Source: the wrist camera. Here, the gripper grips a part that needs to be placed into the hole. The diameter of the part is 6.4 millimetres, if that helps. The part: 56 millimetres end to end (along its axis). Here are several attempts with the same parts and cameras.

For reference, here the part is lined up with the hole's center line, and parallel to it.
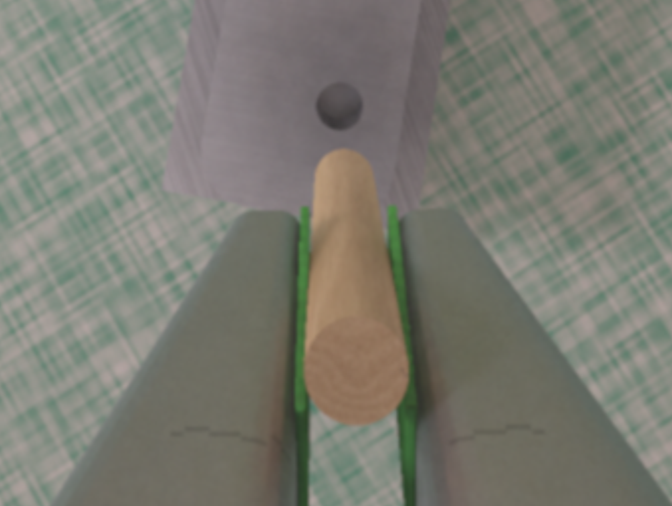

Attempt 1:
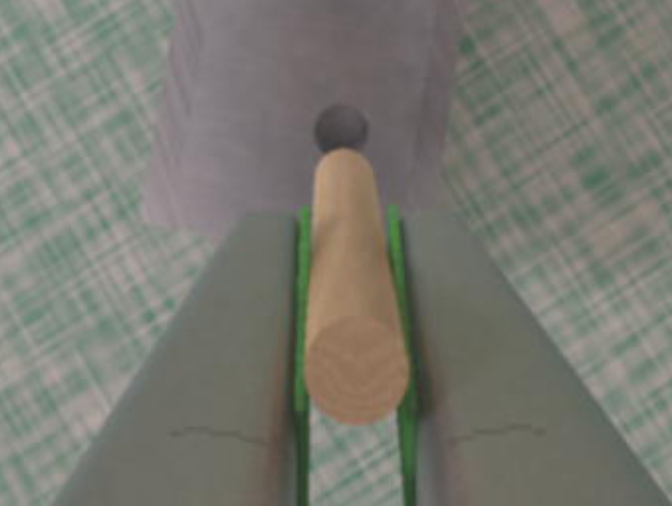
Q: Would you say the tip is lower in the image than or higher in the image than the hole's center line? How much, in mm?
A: lower, 0.4 mm
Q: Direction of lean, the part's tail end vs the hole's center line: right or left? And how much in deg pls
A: 0°
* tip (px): (344, 179)
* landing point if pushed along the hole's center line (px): (341, 135)

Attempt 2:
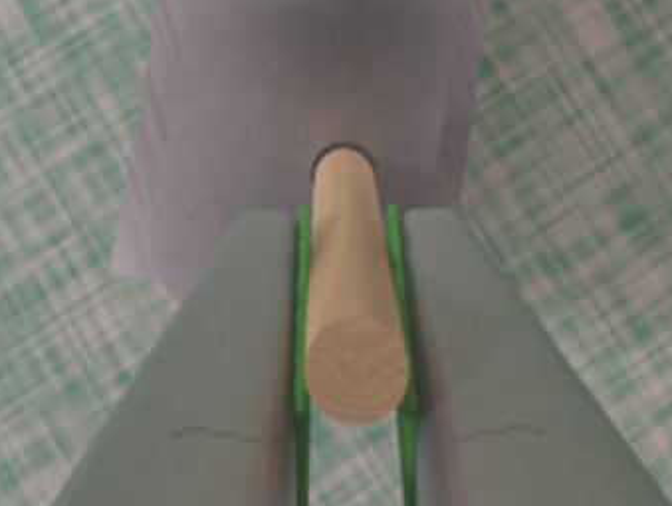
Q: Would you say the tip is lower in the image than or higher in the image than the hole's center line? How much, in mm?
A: 0.0 mm
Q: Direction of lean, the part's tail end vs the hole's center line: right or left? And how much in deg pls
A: 0°
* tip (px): (344, 179)
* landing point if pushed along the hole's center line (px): (344, 175)

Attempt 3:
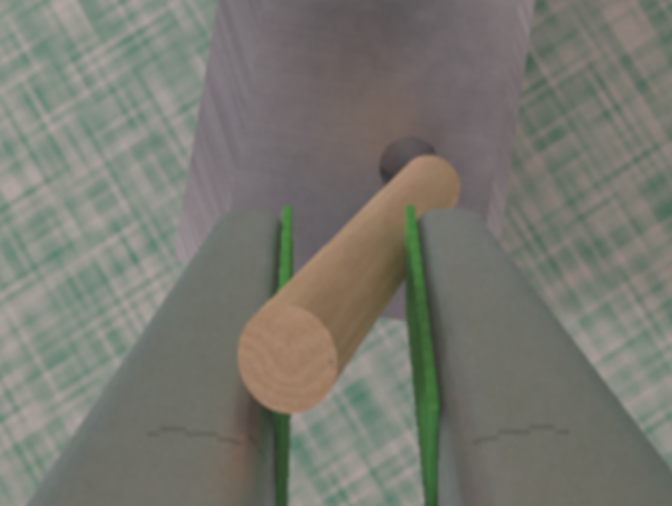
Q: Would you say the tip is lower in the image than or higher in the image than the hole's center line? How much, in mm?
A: higher, 0.4 mm
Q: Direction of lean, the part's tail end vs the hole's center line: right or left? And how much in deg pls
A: left, 14°
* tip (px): (430, 186)
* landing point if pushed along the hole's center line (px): (421, 164)

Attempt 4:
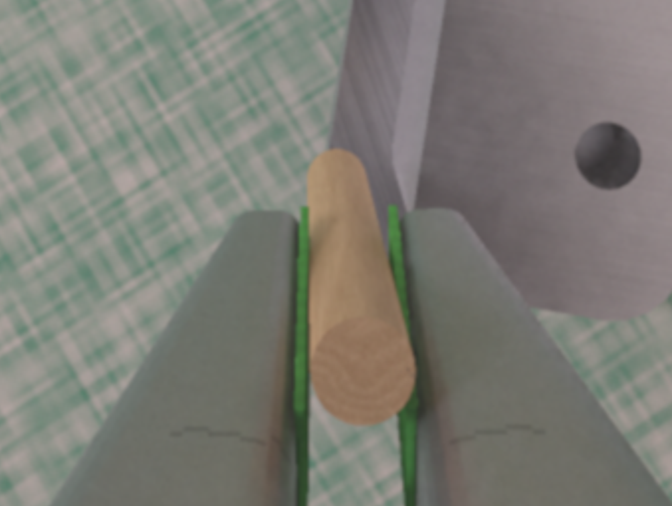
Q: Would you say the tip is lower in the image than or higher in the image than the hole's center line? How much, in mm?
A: lower, 2.3 mm
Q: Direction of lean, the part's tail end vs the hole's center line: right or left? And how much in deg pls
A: right, 1°
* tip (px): (336, 179)
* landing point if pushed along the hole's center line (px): (336, 177)

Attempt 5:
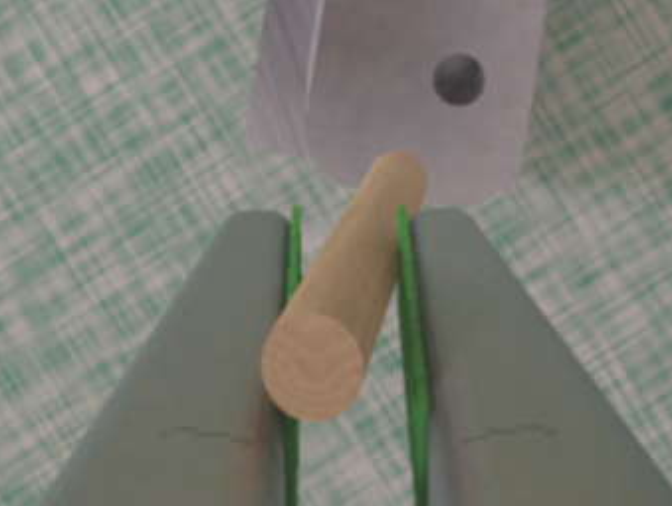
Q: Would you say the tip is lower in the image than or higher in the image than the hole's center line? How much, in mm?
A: lower, 2.8 mm
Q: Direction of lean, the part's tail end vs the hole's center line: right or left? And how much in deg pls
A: left, 9°
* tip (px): (398, 181)
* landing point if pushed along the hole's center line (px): (382, 100)

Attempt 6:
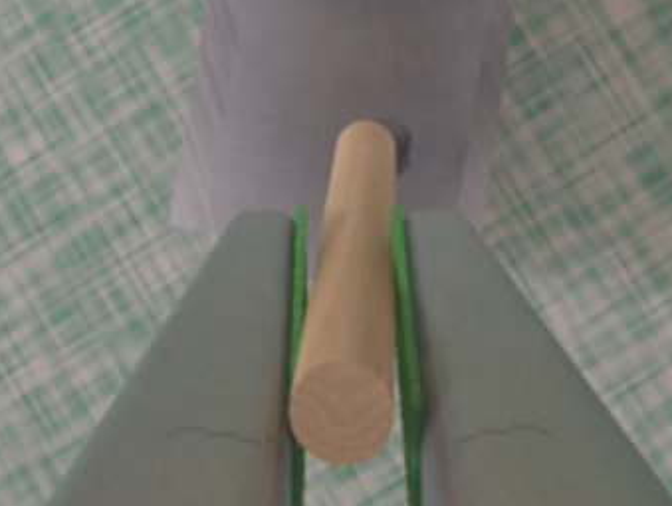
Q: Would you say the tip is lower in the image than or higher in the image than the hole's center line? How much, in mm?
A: higher, 3.3 mm
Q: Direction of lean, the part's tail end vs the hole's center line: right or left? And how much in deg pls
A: left, 2°
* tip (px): (366, 150)
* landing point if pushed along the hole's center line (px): (365, 120)

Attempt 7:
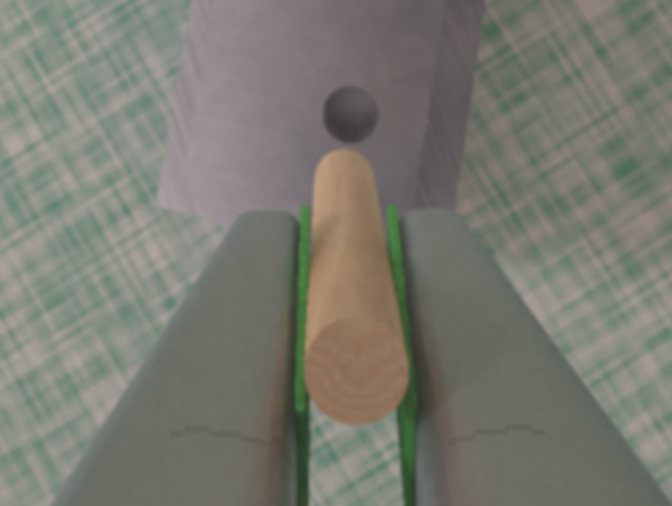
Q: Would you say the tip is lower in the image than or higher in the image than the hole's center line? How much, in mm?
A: lower, 3.2 mm
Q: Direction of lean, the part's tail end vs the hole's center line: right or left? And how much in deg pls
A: right, 3°
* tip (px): (344, 179)
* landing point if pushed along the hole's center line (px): (350, 139)
